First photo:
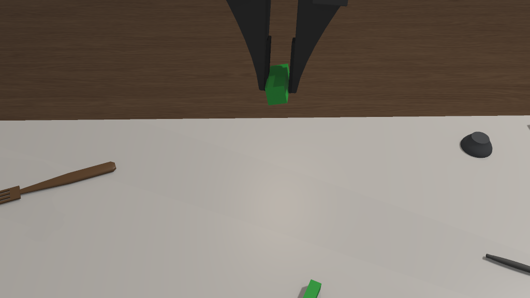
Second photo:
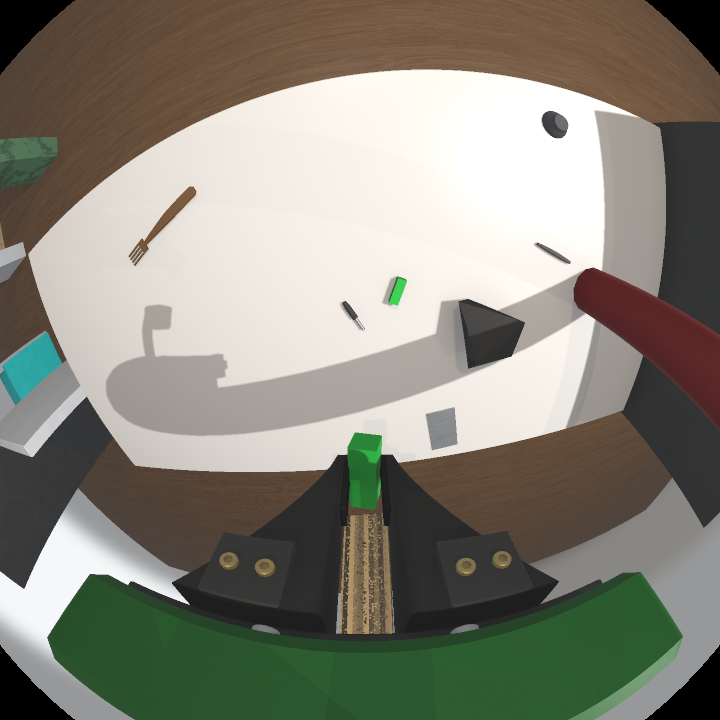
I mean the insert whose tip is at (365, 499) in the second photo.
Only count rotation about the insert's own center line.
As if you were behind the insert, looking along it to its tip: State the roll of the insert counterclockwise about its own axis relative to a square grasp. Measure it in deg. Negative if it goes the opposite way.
-13
